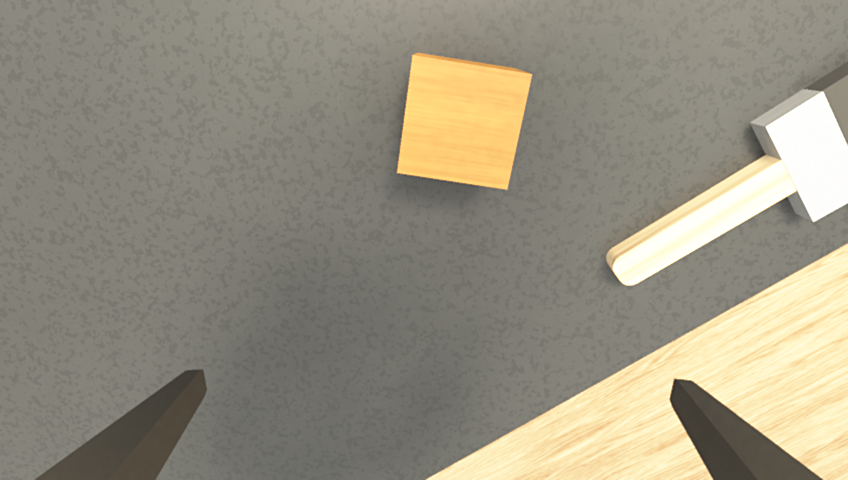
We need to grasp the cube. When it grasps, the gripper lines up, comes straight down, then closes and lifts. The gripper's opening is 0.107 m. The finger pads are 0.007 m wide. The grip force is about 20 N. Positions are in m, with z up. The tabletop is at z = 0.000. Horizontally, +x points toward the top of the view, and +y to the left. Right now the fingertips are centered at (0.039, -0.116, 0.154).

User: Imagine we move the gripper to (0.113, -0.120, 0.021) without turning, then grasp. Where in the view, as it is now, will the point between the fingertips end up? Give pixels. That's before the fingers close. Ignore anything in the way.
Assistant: (449, 40)

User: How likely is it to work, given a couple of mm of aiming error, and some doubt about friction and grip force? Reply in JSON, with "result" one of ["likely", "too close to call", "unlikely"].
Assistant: {"result": "unlikely"}

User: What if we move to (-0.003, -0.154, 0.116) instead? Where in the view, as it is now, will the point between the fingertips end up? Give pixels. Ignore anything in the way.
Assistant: (552, 418)

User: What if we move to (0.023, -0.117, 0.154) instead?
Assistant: (439, 439)
